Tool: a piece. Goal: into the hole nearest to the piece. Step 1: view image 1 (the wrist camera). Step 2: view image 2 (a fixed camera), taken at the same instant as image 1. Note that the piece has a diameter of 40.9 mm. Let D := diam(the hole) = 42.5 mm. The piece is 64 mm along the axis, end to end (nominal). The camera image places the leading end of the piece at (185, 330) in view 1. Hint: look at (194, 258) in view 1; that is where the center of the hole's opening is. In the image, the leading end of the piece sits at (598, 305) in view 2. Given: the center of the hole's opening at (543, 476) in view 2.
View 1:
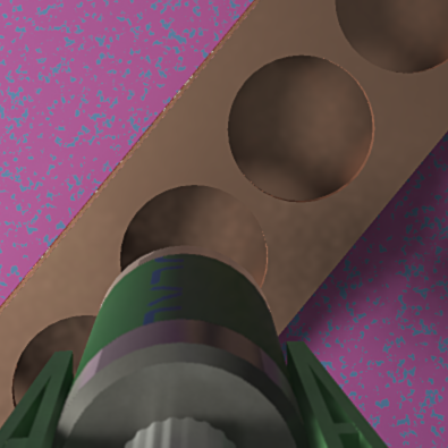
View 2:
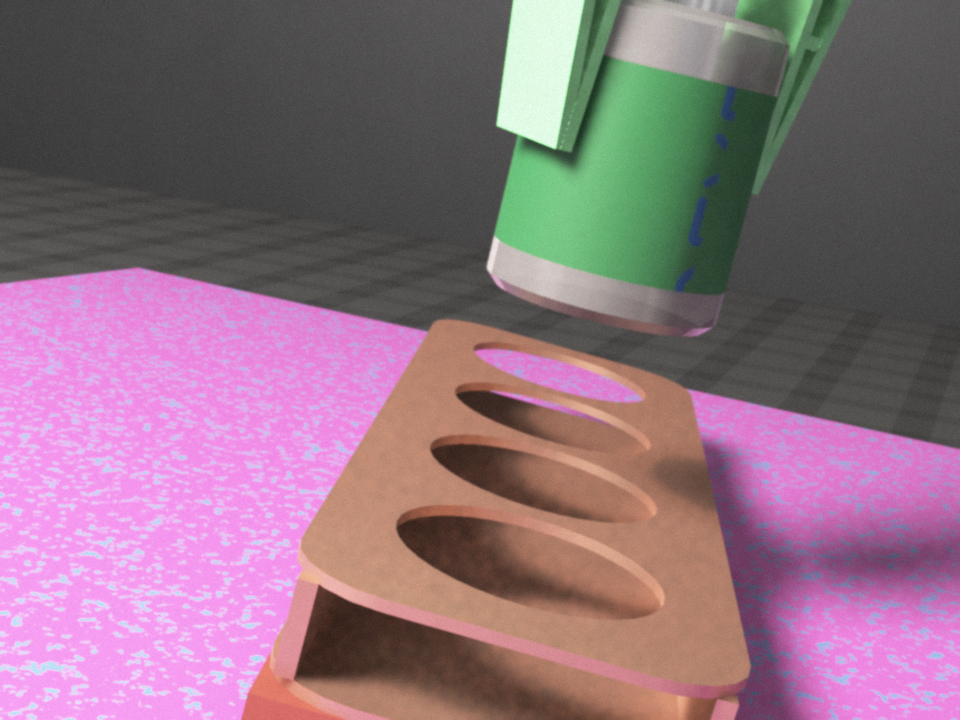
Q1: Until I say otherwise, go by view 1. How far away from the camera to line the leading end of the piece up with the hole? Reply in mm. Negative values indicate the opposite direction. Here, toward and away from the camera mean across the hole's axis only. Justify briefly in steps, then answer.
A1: View 1: leading end at (185, 330), hole at (194, 258)
View 2: leading end at (598, 305), hole at (543, 476)
Let g be the gap along the axis, d the offset away from view 1's camera, and s the offset to the right in view 1
s ≈ -3.1 mm
In view 1 it looks 15.7 mm out along the axis: 0.34 g + 0.94 d + 0.02 s = 15.7
In view 2 it looks 31.2 mm out along the axis: 0.97 g - 0.19 d + 0.18 s = 31.2
Solving: g = 33.6 mm, d = 4.6 mm
Final answer: -4.6
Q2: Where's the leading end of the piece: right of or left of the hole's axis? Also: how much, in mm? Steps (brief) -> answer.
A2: Leading end at (185, 330), hole at (194, 258)
Gap along the axis ≈ 33.8 mm
Pushed straight in, it lands at (184, 274)
Its miss has a component of 10.7 px left
Scale that way ≈ 3.48 px/mm
Offset = 10.7 / 3.48 = 3.1 mm
Final answer: Left, 3.1 mm
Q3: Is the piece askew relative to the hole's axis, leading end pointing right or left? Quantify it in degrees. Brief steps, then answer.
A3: Leading end at (185, 330)
30 mm back along its center line: (182, 402)
If it were straight, that would be at (186, 407)
The difference has a component of 3.4 px left
At about 5.39 px/mm, that's 3.4 / 5.39 = 0.6 mm
Its back end leans asin(0.6 / 30) = 1° that way, so its leading end points right
Final answer: Right, 1°
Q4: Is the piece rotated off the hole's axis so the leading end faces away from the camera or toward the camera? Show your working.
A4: Leading end at (185, 330)
30 mm back along its center line: (182, 402)
If it were straight, that would be at (186, 407)
The difference has a component of 4.6 px toward the camera
At about 5.34 px/mm, that's 4.6 / 5.34 = 0.9 mm
Its back end leans asin(0.9 / 30) = 2° that way, so its leading end points away from the camera
Final answer: Away
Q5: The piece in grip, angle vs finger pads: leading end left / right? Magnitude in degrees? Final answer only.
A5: Right, 2°
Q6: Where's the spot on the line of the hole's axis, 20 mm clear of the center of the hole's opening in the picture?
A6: (195, 286)
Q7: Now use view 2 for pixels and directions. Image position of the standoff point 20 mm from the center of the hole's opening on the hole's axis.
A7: (573, 372)
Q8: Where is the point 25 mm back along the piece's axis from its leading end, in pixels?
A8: (634, 164)
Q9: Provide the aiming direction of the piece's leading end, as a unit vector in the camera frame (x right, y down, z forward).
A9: [-0.23, 0.95, 0.20]
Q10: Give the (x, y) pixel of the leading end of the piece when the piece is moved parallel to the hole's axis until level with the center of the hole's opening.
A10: (546, 485)
